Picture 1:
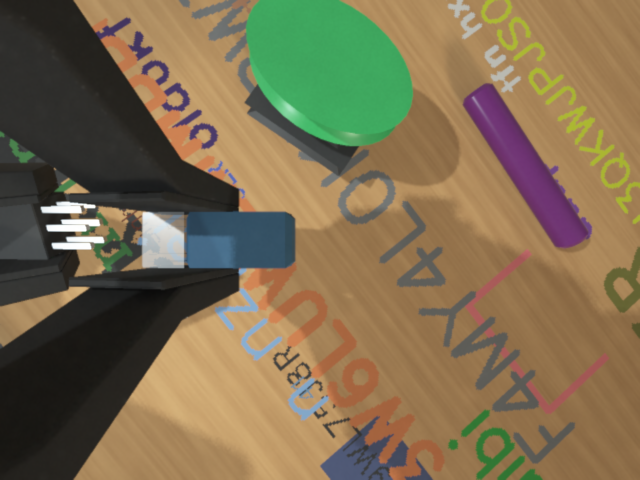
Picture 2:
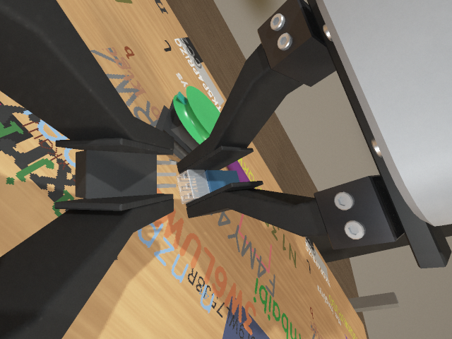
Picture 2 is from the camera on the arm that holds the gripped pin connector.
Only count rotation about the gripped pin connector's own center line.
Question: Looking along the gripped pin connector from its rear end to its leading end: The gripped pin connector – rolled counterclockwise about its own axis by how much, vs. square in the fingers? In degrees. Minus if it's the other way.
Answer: 0
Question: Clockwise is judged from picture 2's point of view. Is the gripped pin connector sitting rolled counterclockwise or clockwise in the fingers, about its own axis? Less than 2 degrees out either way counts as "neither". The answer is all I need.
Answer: neither
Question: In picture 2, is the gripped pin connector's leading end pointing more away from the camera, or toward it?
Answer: Away
